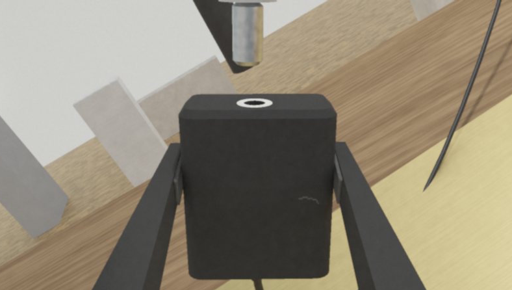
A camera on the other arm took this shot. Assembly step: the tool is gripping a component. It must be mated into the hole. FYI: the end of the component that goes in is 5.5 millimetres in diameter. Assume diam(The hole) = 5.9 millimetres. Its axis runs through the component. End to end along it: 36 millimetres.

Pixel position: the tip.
(248,64)
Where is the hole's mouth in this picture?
(254,103)
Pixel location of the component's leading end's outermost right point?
(258,64)
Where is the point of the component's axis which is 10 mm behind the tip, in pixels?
(247,7)
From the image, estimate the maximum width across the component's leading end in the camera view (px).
21
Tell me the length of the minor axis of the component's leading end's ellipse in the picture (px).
4
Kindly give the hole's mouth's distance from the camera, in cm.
13.3 cm
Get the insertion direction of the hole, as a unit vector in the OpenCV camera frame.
[0.00, 0.94, 0.34]
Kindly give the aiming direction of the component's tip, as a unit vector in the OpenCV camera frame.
[-0.01, 0.94, 0.35]
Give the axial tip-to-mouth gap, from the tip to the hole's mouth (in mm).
17
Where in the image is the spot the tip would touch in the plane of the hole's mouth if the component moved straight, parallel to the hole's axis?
(249,151)
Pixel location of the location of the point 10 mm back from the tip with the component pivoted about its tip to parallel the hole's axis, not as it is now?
(247,7)
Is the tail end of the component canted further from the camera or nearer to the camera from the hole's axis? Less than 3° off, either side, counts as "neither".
neither
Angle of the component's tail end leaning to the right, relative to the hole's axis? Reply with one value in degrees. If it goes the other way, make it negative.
+1
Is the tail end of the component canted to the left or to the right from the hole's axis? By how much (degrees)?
1° right
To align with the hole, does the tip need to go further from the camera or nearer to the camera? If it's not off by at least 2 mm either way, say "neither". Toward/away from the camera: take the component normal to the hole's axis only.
further
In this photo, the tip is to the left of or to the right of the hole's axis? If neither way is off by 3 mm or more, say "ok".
ok
